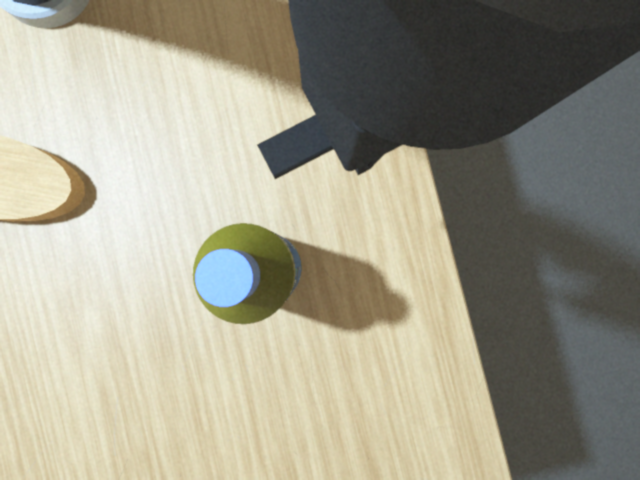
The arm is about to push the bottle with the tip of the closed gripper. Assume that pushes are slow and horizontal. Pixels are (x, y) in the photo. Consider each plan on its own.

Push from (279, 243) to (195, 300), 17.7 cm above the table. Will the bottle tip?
Yes

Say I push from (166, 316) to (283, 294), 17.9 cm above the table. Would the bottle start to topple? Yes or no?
Yes
